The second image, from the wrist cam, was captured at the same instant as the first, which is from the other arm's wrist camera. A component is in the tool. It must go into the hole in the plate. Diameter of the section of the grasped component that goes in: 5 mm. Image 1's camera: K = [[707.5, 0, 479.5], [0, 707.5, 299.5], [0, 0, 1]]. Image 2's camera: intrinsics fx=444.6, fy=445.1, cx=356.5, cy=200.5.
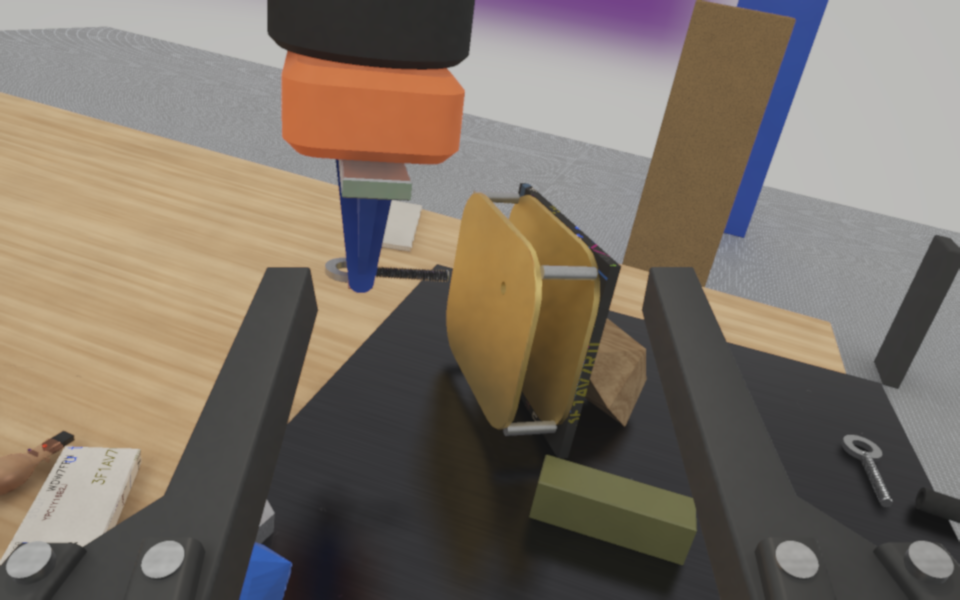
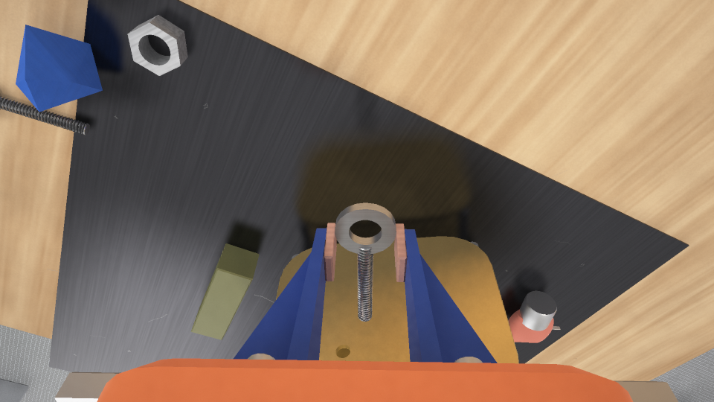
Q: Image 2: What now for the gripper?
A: Tilt the component's tail end 6° to the left, pivoting on its leading end. Move the component 10.2 mm to the left and 2.1 mm further from the camera. Then slide it straight in.
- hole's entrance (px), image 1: (503, 288)
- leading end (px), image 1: (447, 276)
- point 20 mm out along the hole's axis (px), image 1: (456, 287)
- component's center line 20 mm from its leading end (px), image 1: (398, 273)
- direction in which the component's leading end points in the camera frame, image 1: [0.97, 0.05, 0.25]
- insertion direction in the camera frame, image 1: [0.94, 0.01, 0.35]
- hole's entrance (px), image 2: (343, 351)
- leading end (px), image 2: (364, 316)
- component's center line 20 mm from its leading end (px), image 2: (365, 276)
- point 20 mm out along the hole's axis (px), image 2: (334, 318)
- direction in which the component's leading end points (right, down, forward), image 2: [0.01, 0.78, 0.63]
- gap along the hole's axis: 20.4 mm
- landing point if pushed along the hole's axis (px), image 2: (370, 349)
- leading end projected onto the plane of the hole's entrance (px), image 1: (494, 277)
